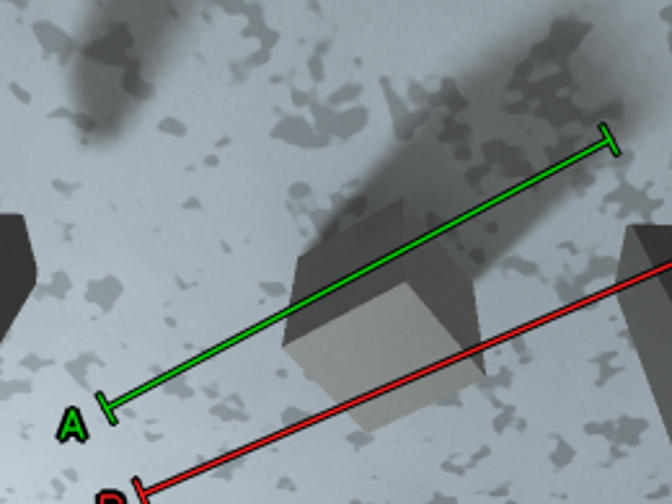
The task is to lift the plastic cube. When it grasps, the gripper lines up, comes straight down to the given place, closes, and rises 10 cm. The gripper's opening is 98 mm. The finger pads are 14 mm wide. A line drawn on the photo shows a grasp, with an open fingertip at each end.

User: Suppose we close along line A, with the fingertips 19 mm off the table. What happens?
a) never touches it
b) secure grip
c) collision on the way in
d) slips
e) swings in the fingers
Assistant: b
